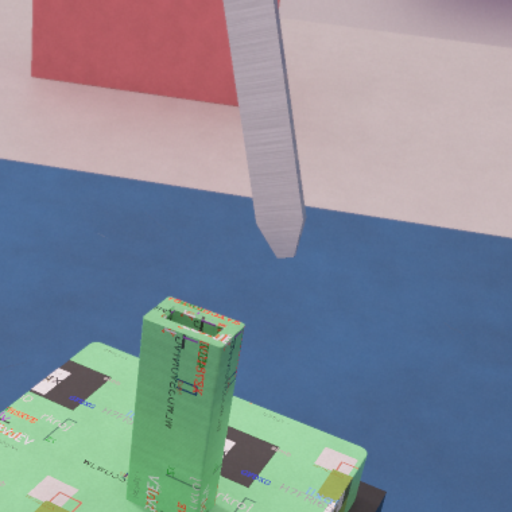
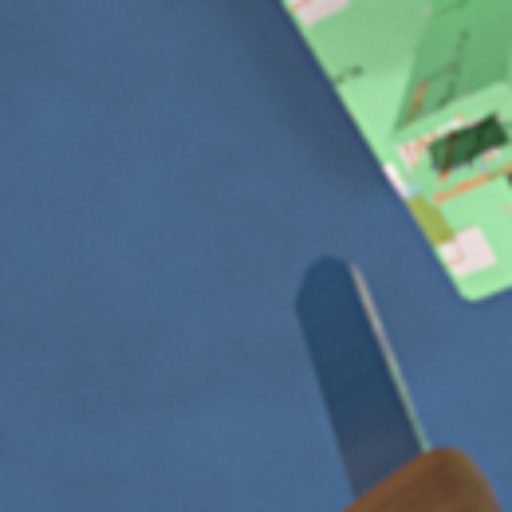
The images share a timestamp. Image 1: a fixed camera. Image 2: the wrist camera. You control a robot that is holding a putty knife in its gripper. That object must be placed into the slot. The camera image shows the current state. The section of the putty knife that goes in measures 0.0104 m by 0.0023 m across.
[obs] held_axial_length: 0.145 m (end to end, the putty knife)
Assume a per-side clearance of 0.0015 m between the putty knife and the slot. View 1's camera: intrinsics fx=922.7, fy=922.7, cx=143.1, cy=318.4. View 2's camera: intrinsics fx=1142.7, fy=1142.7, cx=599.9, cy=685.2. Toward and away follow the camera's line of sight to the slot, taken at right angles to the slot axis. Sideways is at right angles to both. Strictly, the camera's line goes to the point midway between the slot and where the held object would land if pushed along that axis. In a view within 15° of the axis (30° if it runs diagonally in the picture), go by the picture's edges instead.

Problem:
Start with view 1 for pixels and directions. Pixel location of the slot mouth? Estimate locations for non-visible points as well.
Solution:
(194, 321)
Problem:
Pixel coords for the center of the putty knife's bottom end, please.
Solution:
(286, 256)
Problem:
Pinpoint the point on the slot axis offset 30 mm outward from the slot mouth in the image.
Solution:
(209, 206)
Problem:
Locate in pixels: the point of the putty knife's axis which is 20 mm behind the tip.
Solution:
(273, 164)
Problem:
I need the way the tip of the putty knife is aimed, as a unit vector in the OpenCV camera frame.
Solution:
[0.18, 0.94, 0.27]
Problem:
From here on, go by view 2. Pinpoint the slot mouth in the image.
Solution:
(466, 146)
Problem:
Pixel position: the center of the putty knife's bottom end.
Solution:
(317, 264)
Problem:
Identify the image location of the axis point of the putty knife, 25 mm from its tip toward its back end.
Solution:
(347, 349)
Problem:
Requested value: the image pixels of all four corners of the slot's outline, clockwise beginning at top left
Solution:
(422, 147), (495, 114), (511, 145), (439, 177)
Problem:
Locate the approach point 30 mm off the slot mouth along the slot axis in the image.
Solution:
(444, 248)
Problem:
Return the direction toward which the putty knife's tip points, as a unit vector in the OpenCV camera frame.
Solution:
[-0.32, -0.70, 0.64]
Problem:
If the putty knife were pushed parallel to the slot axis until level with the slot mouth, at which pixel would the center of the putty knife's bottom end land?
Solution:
(346, 179)
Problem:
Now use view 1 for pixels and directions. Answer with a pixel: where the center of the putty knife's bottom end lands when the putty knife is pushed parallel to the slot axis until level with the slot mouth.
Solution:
(268, 356)
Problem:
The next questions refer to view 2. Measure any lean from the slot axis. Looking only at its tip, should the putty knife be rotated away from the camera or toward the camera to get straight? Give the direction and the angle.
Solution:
Toward the camera, 11.8°
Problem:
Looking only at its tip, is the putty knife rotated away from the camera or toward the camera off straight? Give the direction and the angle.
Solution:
Away from the camera, 11.8°
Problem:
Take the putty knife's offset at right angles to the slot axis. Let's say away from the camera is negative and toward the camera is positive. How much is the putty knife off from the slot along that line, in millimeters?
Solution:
-13.0 mm
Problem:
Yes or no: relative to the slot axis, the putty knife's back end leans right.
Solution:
yes
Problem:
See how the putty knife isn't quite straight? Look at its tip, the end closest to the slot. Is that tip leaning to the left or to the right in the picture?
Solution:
Left
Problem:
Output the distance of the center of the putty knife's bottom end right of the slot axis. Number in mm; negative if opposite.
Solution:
-16.7
